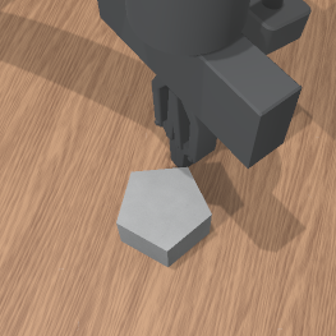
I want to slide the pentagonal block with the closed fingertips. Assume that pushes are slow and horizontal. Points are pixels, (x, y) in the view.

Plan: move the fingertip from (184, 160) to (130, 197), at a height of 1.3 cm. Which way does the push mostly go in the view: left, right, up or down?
left

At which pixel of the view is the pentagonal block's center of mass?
(163, 214)

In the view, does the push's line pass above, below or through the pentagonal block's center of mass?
Above it

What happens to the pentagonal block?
It slides, and turns counterclockwise by about 25° (seen from above).
